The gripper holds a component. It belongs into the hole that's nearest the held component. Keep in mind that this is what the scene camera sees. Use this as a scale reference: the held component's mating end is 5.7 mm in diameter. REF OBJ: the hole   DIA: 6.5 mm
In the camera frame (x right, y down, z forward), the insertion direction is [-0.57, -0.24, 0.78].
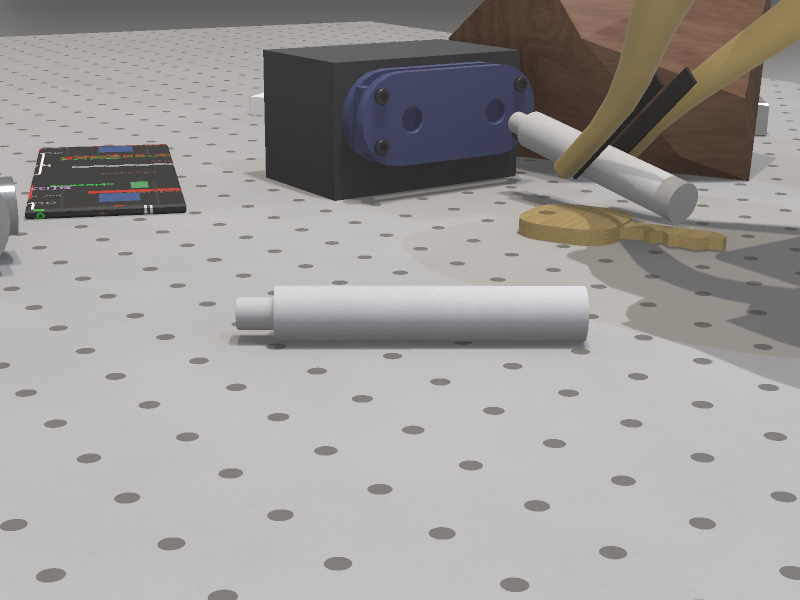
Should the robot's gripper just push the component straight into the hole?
Not yet. Tilt the component's rear end 10° up in the image and 3° toward the camera, pivoting on its tip. Shift the component 2 mm up in the image. Then guide it straight in.
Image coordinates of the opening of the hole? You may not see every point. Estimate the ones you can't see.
(495, 111)
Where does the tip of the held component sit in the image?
(516, 121)
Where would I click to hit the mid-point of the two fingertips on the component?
(587, 169)
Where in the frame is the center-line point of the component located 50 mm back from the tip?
(651, 187)
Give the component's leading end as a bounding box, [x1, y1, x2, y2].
[507, 111, 524, 132]
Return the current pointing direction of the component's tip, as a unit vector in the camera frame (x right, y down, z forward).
[-0.57, -0.41, 0.72]
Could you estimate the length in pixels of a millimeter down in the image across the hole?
3.8
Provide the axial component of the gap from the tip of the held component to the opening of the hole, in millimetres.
9 mm
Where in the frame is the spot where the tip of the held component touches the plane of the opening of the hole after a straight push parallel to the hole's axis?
(495, 117)
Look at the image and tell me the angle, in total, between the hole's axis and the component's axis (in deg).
10°
